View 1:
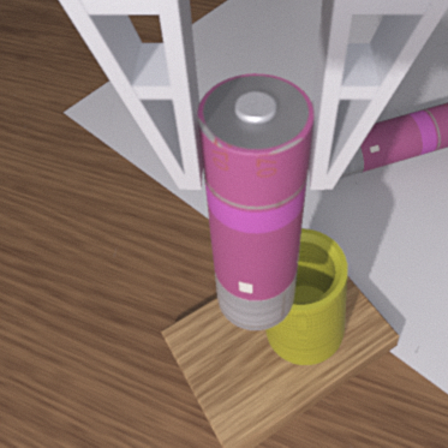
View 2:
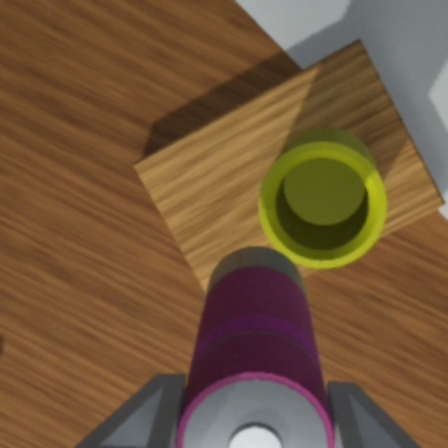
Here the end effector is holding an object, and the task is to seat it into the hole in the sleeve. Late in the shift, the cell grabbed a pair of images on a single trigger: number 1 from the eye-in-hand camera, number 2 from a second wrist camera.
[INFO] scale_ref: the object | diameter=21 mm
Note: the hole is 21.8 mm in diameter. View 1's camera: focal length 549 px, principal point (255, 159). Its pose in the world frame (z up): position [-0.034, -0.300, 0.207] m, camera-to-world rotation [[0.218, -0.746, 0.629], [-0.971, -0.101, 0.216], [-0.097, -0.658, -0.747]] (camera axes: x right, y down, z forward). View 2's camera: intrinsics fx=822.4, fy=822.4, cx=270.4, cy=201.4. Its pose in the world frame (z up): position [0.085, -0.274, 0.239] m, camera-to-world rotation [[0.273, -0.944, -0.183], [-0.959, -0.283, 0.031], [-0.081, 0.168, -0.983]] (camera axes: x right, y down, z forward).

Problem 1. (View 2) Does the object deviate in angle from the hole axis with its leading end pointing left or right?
left

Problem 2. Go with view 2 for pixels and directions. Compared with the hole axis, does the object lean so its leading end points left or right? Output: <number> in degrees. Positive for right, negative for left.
-5.6
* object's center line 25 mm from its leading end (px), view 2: (255, 332)
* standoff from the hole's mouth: 16.0 mm
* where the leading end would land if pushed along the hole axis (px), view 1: (261, 320)
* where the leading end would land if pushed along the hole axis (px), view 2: (262, 274)
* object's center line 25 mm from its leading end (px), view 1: (255, 245)
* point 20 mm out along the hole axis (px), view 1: (298, 231)
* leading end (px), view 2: (256, 293)

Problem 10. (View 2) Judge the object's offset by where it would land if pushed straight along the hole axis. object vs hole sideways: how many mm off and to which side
13.6 mm, left

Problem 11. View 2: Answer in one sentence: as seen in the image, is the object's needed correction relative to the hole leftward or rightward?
Its needed correction is rightward.
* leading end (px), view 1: (255, 294)
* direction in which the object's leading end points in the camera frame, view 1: [0.00, 0.66, 0.75]
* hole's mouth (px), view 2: (322, 205)
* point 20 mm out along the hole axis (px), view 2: (320, 222)
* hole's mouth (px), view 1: (300, 267)

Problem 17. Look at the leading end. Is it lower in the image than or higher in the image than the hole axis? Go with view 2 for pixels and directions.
lower

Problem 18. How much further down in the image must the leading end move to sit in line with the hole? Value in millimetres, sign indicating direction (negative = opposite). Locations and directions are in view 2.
-16.4
